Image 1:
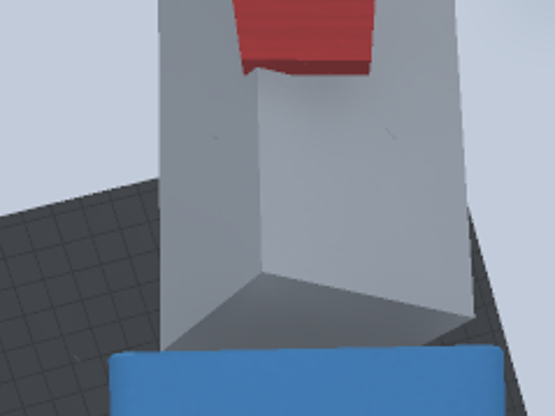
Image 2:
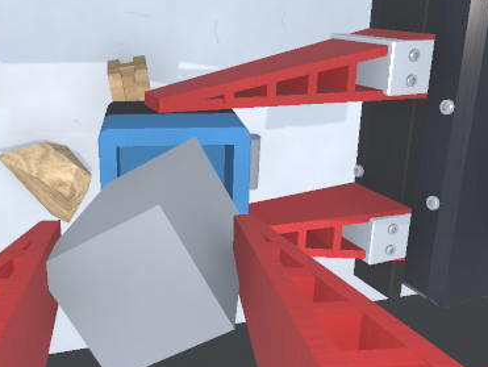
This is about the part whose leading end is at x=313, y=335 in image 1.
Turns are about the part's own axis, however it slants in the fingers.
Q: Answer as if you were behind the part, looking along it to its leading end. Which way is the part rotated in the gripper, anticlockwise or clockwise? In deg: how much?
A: 30 degrees anticlockwise
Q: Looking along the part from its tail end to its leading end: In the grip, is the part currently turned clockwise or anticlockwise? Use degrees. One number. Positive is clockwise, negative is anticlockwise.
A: -30
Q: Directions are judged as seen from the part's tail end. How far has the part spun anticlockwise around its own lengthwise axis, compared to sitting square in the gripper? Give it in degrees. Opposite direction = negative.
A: +30
